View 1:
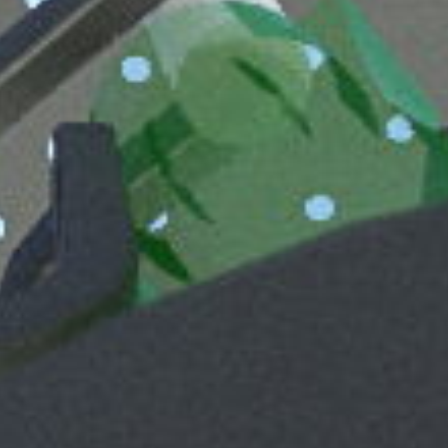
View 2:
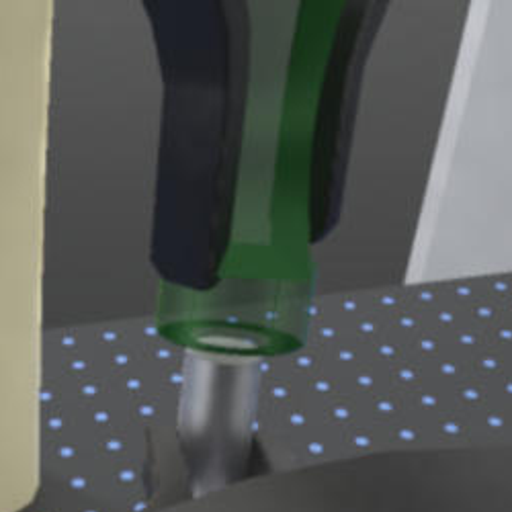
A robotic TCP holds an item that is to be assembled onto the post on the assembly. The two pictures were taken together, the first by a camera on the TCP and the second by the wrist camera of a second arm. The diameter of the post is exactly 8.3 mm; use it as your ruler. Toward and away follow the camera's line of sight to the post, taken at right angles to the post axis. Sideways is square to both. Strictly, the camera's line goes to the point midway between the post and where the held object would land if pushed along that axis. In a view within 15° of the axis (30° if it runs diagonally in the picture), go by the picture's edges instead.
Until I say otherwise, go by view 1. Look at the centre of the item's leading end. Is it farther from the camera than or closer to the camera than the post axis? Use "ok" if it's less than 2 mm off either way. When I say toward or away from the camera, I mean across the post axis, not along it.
ok
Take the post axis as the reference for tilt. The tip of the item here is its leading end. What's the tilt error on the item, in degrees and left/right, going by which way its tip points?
6° left
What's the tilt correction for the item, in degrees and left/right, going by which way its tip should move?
6° right
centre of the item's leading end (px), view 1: [213, 123]
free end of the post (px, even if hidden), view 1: [244, 82]
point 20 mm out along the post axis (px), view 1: [309, 208]
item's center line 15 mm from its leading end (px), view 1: [281, 207]
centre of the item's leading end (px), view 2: [229, 337]
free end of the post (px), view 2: [224, 350]
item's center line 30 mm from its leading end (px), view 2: [269, 27]
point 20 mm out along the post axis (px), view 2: [247, 161]
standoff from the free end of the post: 2.5 mm
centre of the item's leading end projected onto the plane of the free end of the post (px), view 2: [226, 359]
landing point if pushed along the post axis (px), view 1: [206, 109]
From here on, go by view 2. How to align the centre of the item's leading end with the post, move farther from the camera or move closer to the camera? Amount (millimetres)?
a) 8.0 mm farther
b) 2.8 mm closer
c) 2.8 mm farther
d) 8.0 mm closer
c
